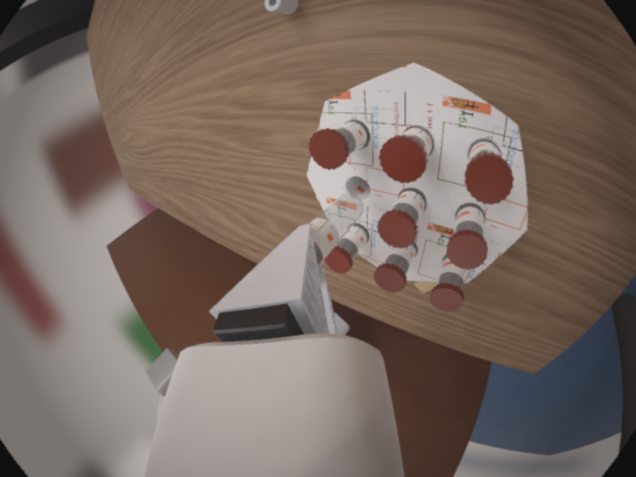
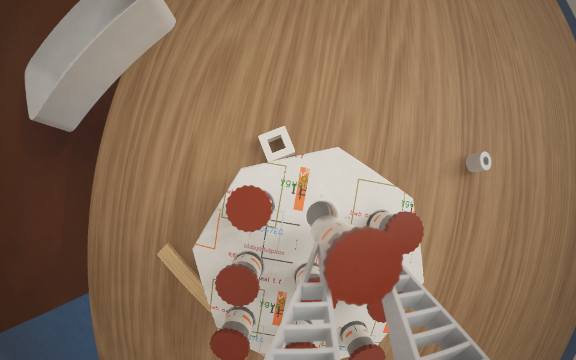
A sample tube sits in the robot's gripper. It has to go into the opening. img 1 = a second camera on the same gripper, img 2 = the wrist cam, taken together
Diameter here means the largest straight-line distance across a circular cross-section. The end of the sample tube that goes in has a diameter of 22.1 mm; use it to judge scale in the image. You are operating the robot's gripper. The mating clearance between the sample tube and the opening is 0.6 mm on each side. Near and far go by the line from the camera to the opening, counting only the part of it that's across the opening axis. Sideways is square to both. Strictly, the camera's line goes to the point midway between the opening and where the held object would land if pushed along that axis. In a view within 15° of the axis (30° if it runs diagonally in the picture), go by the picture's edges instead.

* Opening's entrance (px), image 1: (357, 189)
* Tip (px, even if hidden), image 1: (351, 204)
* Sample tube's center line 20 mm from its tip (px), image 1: (339, 217)
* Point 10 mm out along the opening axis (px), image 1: (352, 194)
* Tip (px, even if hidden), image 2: (327, 232)
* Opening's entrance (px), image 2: (321, 216)
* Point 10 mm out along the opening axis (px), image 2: (323, 217)
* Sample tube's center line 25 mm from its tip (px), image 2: (334, 239)
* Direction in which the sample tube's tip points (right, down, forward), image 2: [0.00, 0.06, 1.00]
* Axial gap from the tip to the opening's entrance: 27.8 mm
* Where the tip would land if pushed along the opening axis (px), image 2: (321, 226)
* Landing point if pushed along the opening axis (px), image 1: (365, 190)
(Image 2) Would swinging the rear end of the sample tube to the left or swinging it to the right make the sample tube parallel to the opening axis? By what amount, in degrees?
Left, 0.3°
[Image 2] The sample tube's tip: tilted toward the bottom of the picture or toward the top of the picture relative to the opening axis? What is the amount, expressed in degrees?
0.0°
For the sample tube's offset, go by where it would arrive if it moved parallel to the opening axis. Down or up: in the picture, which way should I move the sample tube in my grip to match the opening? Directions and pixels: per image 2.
up
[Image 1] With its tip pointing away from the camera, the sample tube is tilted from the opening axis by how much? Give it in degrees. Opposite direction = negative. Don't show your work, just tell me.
0.2
